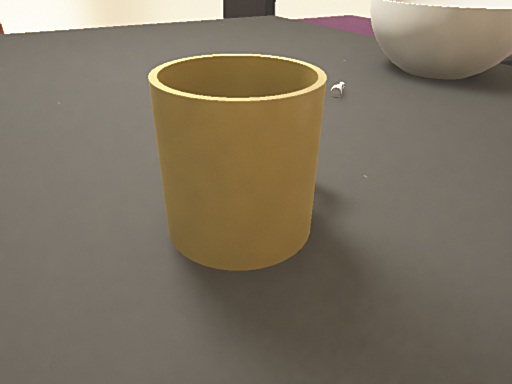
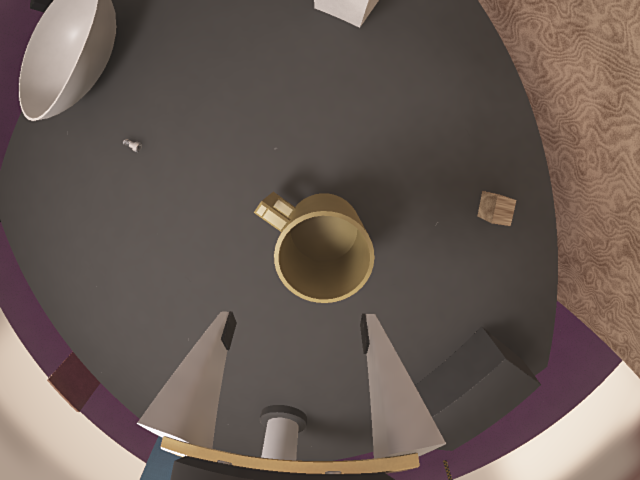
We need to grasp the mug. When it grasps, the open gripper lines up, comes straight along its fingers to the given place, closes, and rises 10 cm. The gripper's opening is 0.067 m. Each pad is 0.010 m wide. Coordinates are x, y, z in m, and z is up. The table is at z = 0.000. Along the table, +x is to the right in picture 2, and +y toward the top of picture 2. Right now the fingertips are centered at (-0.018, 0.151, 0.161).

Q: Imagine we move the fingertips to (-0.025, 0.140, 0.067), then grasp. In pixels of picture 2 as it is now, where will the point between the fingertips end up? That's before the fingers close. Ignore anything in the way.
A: (298, 263)

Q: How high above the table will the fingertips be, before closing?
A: 0.067 m

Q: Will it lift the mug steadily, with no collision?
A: Yes

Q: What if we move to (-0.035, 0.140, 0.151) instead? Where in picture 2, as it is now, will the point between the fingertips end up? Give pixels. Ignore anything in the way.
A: (269, 323)

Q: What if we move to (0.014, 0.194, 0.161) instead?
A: (363, 242)
